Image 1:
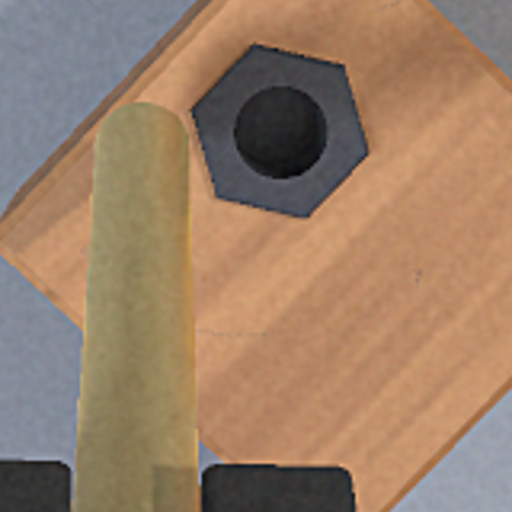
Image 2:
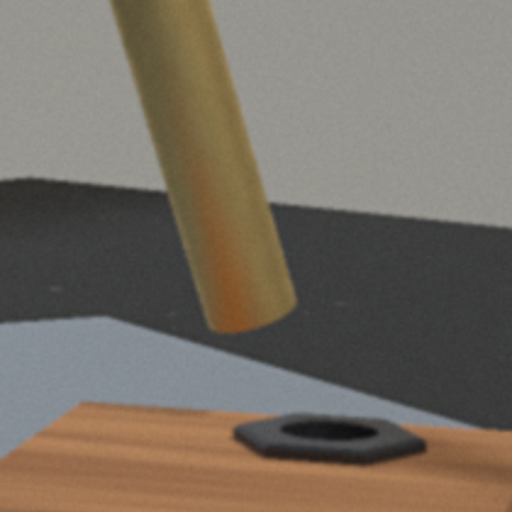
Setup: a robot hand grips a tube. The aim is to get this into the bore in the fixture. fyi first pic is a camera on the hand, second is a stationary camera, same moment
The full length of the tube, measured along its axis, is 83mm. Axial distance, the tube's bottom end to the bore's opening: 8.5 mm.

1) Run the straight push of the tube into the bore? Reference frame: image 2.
No. Swing the tube's back end 17° to the right and 12° further from the camera, pivoting on its tip. Move the tube 7.2 mm to the right and 10.3 mm nearer to the camera. Then guide it straight in.
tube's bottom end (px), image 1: x=142, y=144
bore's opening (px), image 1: x=280, y=132
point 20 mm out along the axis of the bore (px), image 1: x=293, y=155
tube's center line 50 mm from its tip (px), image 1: x=136, y=484
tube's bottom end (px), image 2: x=252, y=312
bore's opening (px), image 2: x=329, y=430
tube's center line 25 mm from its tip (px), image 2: x=175, y=53
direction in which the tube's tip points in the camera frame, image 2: [0.31, 0.88, 0.36]
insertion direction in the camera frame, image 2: [-0.01, 0.98, 0.22]
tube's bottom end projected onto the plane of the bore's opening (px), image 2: x=248, y=404
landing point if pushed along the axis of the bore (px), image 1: x=143, y=135
